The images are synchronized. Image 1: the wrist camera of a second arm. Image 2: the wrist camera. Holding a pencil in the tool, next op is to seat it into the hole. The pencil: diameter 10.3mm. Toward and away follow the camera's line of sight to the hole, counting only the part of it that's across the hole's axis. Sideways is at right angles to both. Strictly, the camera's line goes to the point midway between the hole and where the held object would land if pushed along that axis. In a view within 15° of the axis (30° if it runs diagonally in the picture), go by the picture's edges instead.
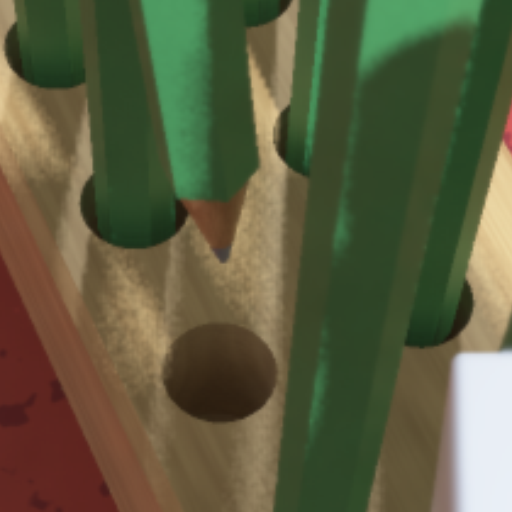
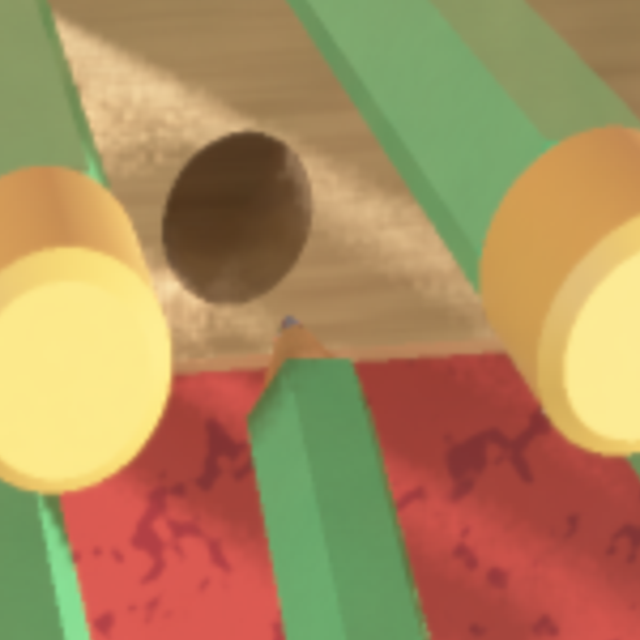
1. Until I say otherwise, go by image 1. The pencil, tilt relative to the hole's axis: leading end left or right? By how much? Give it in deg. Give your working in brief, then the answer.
Leading end at (223, 259)
30 mm back along its center line: (195, 68)
If it were straight, that would be at (230, 71)
The difference has a component of 34.8 px left
At about 10.78 px/mm, that's 34.8 / 10.78 = 3.2 mm
Its rear end leans asin(3.2 / 30) = 6° that way, so its leading end points right
So: Right, 6 deg
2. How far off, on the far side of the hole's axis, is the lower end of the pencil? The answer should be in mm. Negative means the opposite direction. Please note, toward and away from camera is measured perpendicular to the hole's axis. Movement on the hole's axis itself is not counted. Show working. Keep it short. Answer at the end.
Image 1: leading end at (223, 259), hole at (219, 372)
Image 2: leading end at (288, 321), hole at (237, 221)
Let g be the gap along the axis, d the offset away from image 1's camera, and s the offset to the right in image 1
s ≈ 0.0 mm
In image 1 it looks 12.2 mm out along the axis: 0.51 g + 0.86 d = 12.2
In image 2 it looks 8.8 mm out along the axis: 0.33 g - 0.78 d - 0.53 s = 8.8
Solving: g = 25.1 mm, d = -0.7 mm
So: -0.7
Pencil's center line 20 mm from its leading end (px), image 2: (314, 440)
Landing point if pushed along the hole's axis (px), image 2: (243, 224)
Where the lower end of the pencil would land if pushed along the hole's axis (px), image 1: (219, 377)
